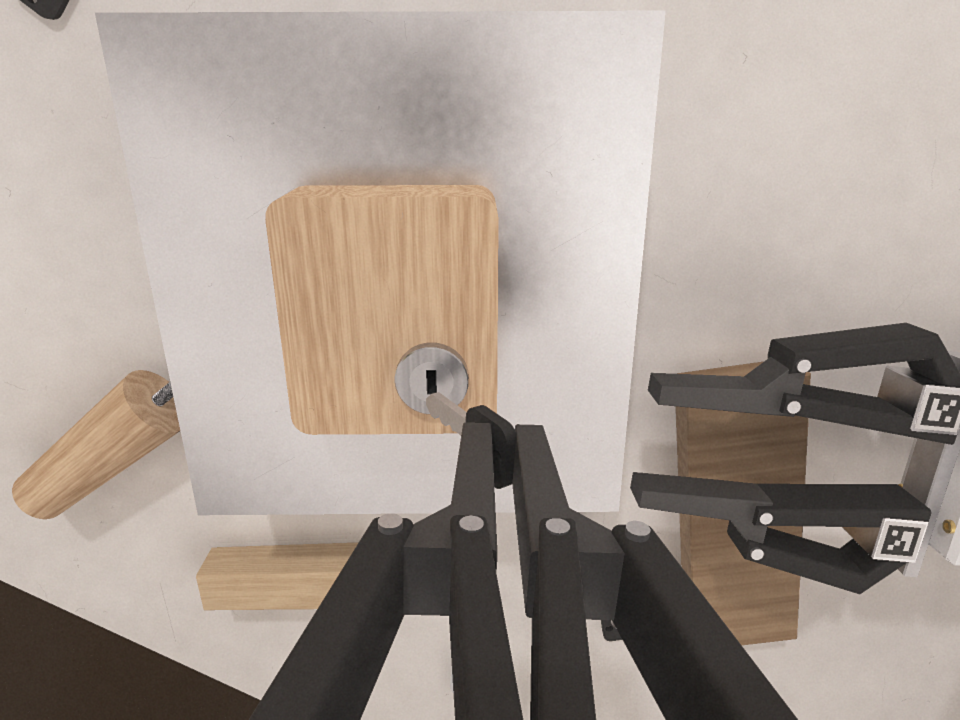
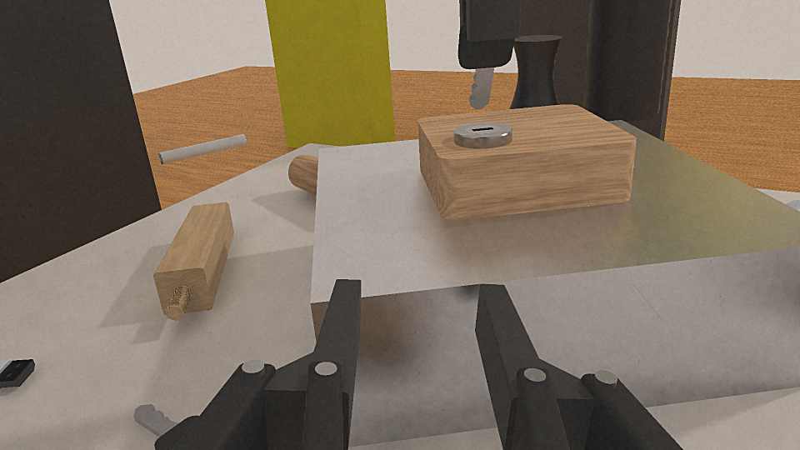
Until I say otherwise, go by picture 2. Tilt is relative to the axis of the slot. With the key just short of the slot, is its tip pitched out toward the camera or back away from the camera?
Back away from the camera
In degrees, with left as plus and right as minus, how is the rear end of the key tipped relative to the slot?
-5.8°
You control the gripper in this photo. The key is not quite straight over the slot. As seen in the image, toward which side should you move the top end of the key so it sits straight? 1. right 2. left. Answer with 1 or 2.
2
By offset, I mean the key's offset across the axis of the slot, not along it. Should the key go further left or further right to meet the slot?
right
